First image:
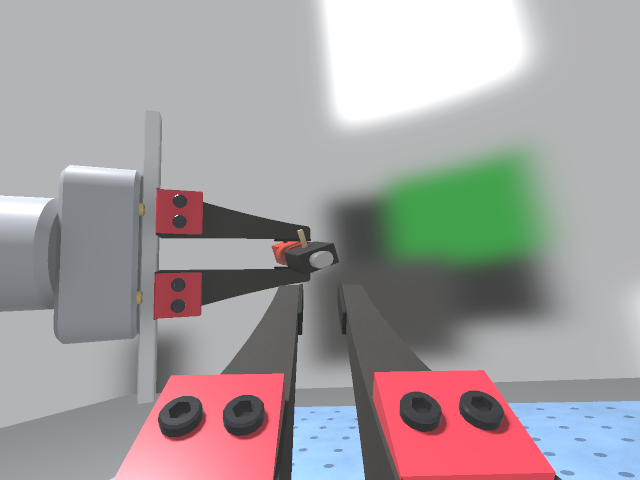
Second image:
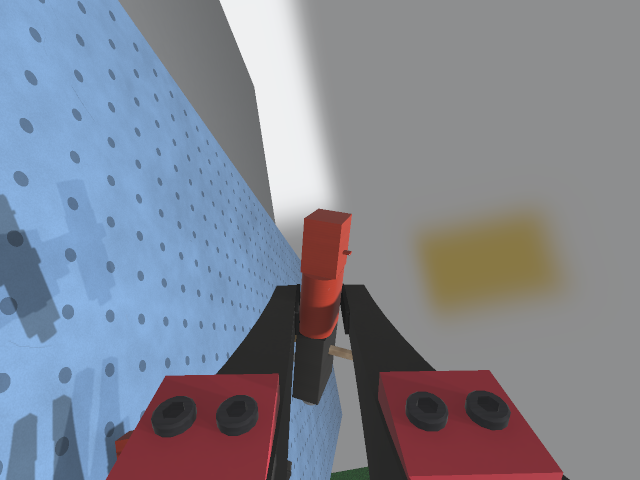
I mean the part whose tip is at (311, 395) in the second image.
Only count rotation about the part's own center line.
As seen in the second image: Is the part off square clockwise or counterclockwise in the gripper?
Clockwise
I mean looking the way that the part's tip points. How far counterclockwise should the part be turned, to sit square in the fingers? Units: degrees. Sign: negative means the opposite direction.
19
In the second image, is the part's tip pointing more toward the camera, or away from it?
Away
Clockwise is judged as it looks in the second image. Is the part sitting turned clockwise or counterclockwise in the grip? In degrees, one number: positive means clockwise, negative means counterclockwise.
19
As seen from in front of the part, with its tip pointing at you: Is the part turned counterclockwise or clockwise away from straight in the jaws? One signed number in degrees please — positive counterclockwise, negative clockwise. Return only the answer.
19
